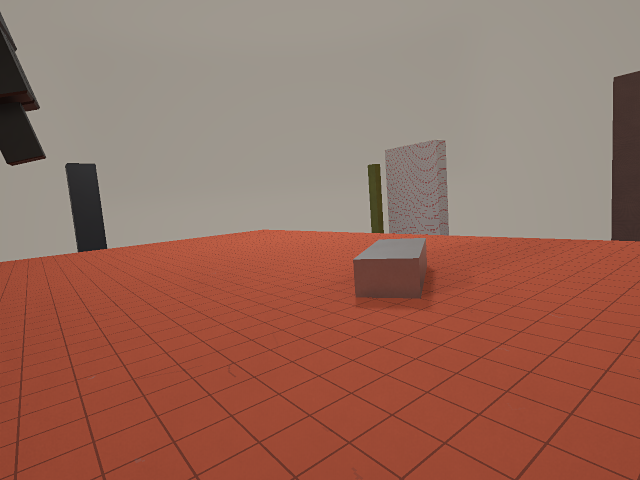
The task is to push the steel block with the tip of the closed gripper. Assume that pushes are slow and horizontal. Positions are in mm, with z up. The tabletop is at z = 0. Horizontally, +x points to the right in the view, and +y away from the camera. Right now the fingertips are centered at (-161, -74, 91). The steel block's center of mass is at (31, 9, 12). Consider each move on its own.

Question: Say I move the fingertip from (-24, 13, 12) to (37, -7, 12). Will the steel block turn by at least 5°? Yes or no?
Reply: Yes

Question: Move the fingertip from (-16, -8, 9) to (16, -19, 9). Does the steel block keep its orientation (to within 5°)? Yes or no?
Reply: No

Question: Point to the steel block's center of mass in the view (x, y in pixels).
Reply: (395, 263)

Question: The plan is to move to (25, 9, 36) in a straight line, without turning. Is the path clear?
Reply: Yes

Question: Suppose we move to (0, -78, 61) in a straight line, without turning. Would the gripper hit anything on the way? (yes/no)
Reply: no

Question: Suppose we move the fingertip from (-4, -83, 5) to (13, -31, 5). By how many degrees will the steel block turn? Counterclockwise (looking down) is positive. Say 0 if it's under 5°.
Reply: 0

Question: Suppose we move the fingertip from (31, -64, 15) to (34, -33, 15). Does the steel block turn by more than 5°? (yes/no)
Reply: no

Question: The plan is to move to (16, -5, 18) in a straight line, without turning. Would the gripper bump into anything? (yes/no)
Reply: yes

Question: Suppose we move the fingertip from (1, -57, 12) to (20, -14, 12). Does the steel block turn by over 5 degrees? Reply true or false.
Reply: false

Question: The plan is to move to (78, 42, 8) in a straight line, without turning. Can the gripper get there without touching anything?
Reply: No

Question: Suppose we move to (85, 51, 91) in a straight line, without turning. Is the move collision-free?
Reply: Yes.
